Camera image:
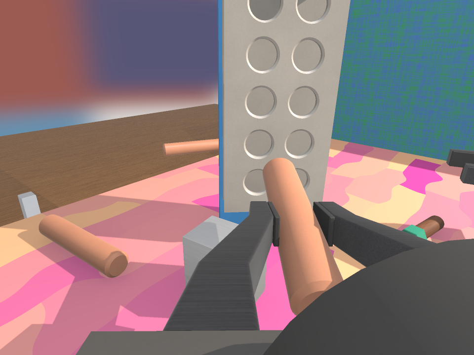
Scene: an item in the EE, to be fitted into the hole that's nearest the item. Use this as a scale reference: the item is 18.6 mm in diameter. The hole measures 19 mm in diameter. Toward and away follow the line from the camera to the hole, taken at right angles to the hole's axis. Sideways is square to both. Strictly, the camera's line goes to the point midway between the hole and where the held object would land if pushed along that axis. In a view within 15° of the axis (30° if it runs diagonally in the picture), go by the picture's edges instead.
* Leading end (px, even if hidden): [278, 171]
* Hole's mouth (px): [259, 144]
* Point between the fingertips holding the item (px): [291, 214]
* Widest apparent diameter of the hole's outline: 27 px
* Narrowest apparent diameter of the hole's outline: 25 px
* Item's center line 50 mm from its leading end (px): [295, 223]
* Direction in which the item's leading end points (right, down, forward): [-0.02, -0.47, 0.88]
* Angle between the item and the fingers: 18°
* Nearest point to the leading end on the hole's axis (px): [270, 165]
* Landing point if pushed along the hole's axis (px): [265, 149]
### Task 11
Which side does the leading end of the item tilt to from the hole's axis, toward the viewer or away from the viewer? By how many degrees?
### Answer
Toward, 3°
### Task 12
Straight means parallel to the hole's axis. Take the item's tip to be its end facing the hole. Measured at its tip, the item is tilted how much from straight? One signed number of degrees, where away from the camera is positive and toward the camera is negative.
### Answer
-3°
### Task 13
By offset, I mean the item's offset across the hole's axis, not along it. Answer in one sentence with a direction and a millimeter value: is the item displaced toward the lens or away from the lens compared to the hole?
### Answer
It is displaced 5 mm away from the lens.
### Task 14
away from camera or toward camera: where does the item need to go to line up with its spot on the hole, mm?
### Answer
toward camera, 5 mm
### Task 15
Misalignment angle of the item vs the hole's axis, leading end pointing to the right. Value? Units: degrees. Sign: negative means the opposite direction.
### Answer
6
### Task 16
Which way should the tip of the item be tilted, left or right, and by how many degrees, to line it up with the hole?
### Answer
Left, 6 degrees
